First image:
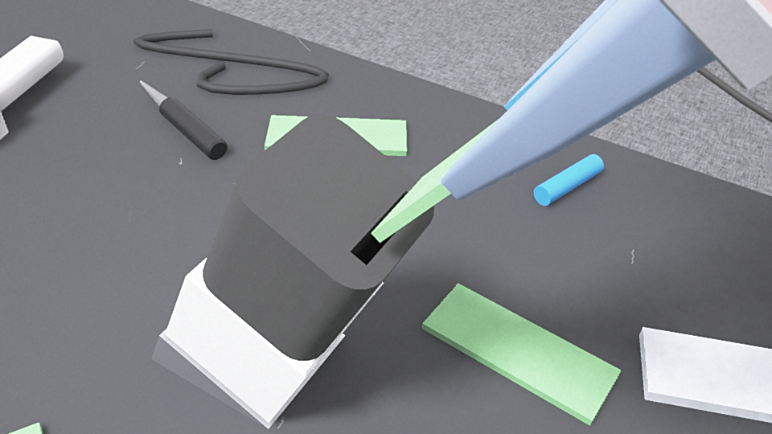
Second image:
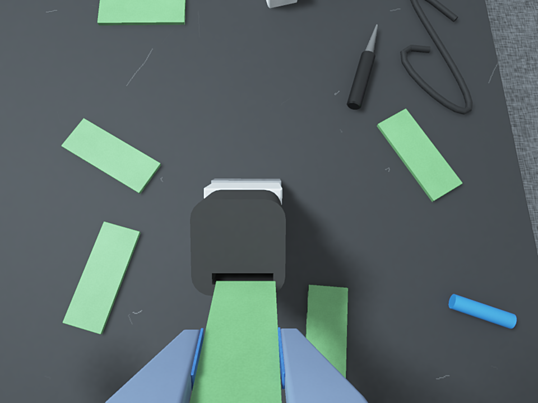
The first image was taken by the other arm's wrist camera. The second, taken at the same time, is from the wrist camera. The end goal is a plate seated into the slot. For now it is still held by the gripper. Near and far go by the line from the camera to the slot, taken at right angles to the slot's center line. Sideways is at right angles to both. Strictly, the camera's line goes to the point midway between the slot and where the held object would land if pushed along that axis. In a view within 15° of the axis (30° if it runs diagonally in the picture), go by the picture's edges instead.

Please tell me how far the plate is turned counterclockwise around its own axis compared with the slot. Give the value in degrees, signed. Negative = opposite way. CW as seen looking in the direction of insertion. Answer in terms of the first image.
0
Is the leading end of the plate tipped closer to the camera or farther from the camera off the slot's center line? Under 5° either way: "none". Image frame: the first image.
none
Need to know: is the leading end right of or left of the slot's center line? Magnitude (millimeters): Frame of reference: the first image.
0.3 mm right
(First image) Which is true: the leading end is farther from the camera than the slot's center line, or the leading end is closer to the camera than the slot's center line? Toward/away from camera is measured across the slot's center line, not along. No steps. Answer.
Farther
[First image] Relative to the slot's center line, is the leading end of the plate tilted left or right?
Left
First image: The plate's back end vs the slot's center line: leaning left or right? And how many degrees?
12° right
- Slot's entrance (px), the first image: x=387, y=226
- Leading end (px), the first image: x=401, y=208
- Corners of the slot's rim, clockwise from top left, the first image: x=406, y=190, x=421, y=203, x=366, y=265, x=349, y=251
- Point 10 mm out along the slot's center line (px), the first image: x=402, y=205
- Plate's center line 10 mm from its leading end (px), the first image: x=423, y=192
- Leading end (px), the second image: x=245, y=284
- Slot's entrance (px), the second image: x=242, y=278
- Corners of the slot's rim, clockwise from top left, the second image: x=211, y=273, x=273, y=273, x=273, y=284, x=212, y=284
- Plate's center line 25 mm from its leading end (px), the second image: x=243, y=317
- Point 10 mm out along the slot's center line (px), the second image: x=241, y=286
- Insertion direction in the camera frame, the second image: [-0.02, -0.12, 0.99]
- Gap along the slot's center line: 7.0 mm
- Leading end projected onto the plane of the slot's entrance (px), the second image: x=246, y=279
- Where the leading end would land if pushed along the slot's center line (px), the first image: x=391, y=222
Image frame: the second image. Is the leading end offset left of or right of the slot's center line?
Right
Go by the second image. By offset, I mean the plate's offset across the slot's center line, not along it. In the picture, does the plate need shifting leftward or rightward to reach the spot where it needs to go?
It needs shifting leftward.
